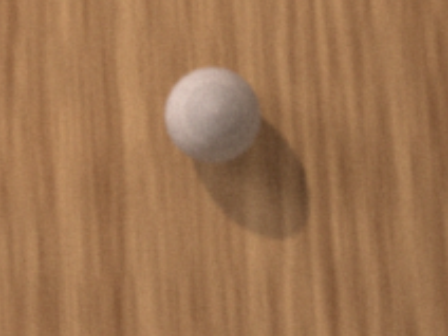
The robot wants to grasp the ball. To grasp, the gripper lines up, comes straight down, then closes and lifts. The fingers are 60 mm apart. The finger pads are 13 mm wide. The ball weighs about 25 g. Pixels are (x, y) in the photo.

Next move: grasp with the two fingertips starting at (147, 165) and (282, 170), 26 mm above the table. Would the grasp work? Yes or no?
No
